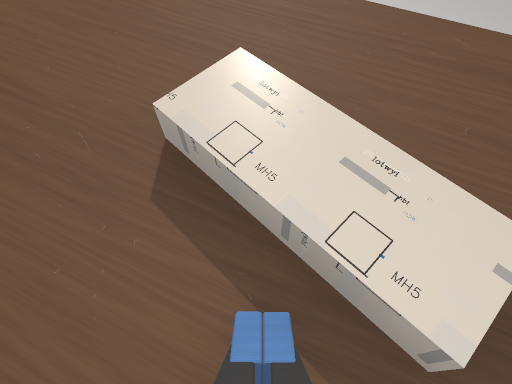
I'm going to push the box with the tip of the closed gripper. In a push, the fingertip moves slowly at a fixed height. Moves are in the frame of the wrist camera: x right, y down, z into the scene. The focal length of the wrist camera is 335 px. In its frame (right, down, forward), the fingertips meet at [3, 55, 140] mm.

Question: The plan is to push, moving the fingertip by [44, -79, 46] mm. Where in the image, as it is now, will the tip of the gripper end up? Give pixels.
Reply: [339, 148]

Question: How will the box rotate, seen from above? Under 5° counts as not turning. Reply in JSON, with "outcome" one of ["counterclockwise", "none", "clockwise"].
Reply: {"outcome": "counterclockwise"}

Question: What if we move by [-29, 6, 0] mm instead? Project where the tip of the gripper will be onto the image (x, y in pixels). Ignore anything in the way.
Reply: [193, 336]

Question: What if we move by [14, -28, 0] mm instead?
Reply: [295, 254]
